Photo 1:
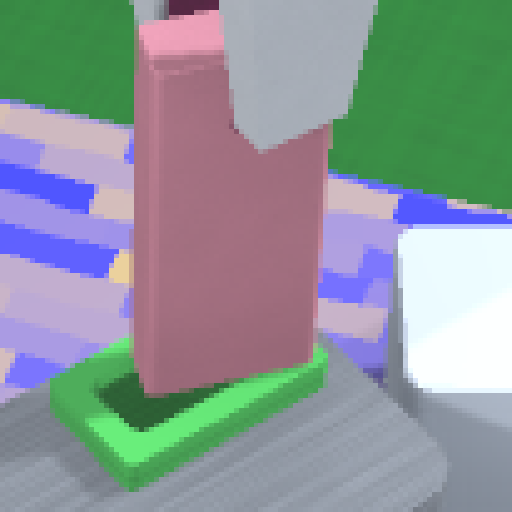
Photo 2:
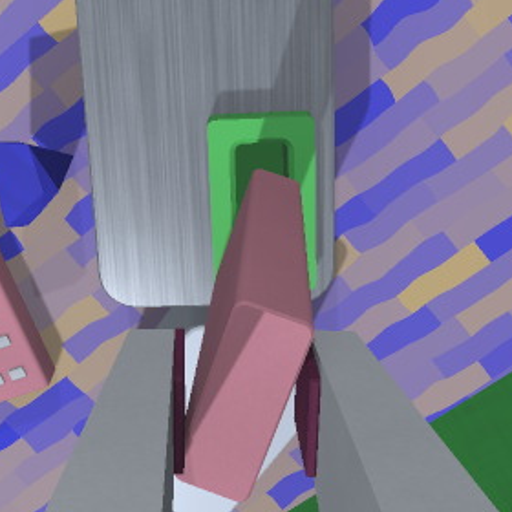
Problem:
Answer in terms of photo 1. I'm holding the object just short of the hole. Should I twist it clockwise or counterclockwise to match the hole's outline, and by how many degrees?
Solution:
Counterclockwise, 21 degrees.

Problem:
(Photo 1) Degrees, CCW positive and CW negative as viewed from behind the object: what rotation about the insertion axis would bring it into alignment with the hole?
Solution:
21°

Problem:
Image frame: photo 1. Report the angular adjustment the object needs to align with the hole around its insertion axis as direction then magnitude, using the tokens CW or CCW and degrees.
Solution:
CCW 21

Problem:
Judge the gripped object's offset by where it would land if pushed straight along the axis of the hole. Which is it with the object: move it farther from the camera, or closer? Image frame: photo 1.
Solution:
Move it closer to the camera, 2.7 mm.

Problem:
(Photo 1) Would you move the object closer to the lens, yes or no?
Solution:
Yes

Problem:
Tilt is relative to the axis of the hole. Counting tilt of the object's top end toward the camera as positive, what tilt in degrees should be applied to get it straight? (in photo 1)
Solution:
-5°

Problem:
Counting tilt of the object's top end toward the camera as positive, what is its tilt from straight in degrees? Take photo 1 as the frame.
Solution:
5°

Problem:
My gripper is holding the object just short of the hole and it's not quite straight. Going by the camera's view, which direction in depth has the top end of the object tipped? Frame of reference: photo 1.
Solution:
Toward the camera

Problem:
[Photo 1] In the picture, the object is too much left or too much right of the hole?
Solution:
Too much right

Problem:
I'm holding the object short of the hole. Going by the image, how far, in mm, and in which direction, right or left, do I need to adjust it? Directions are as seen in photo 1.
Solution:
5.9 mm, left

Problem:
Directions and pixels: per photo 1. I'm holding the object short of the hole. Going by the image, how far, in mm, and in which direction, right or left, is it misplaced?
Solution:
5.9 mm, right

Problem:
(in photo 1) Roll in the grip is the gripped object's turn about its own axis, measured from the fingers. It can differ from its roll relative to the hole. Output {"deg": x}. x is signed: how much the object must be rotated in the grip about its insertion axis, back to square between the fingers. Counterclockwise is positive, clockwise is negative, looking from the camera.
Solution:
{"deg": 18}

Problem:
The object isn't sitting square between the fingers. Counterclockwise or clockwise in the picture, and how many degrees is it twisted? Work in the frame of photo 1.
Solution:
Clockwise, 18°
